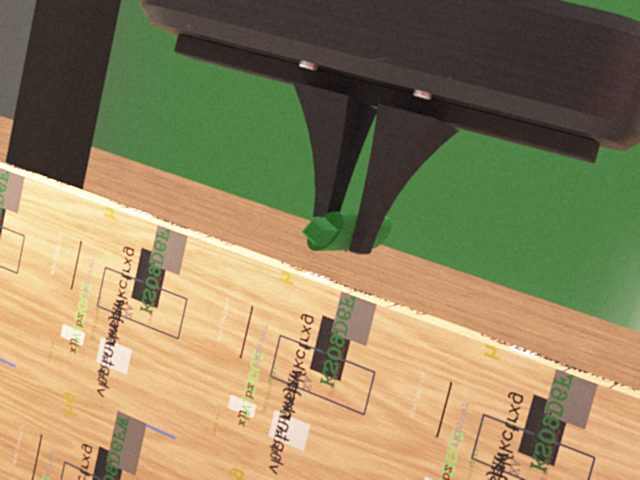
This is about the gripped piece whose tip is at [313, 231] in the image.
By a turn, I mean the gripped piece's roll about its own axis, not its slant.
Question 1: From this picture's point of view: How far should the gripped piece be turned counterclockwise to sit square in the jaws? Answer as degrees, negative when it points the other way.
27
